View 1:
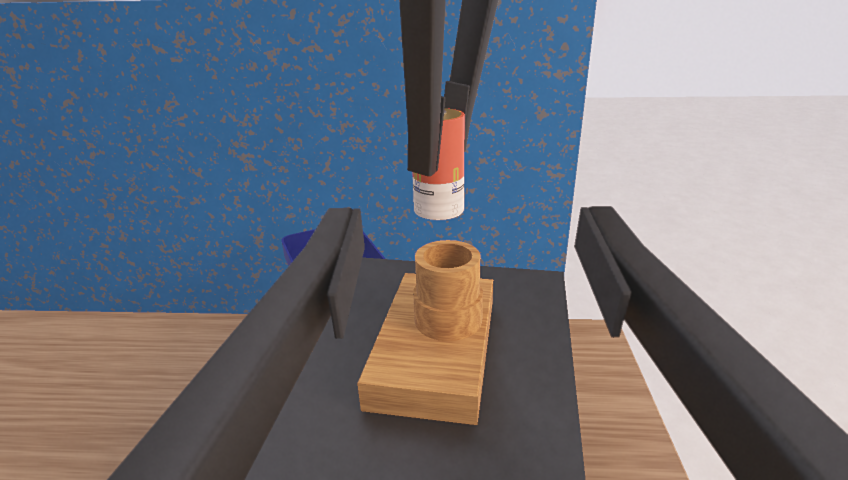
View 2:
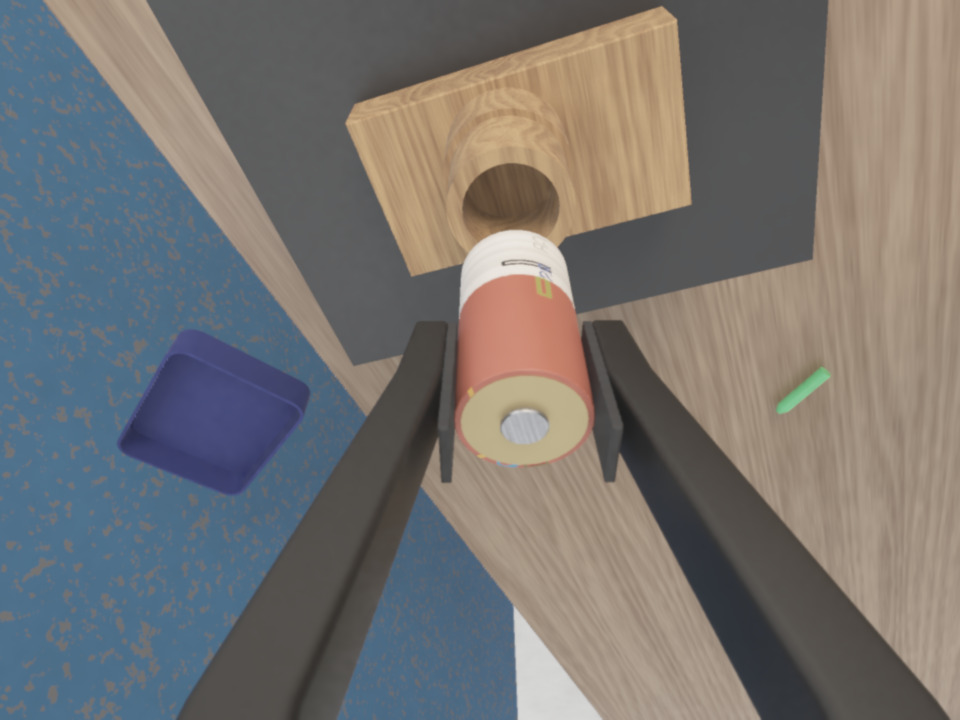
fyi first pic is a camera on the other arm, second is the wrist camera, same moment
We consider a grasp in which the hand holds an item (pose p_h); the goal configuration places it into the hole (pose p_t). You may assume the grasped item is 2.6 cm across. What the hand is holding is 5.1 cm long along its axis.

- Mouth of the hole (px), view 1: (447, 255)
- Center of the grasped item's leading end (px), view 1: (438, 209)
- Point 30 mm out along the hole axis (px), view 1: (447, 204)
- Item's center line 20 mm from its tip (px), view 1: (438, 173)
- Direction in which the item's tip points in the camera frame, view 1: [0.02, 0.88, 0.47]
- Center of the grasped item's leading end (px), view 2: (514, 276)
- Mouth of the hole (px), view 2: (510, 210)
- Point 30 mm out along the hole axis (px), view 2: (515, 268)
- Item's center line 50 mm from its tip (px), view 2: (524, 423)
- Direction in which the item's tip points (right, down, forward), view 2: [0.00, -0.64, 0.77]
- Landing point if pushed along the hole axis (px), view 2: (510, 225)
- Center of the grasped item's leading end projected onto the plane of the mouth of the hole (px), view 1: (439, 253)

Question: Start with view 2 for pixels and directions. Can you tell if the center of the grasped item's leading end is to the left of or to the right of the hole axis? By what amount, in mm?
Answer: Left, 0.4 mm

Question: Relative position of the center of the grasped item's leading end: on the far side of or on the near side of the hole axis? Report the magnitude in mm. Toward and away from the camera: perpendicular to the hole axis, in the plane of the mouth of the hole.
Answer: Far side, 4.7 mm

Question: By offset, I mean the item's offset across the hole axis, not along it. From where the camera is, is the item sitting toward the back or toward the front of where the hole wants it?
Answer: back

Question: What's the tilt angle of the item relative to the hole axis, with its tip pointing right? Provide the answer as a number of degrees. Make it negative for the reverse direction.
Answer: 0
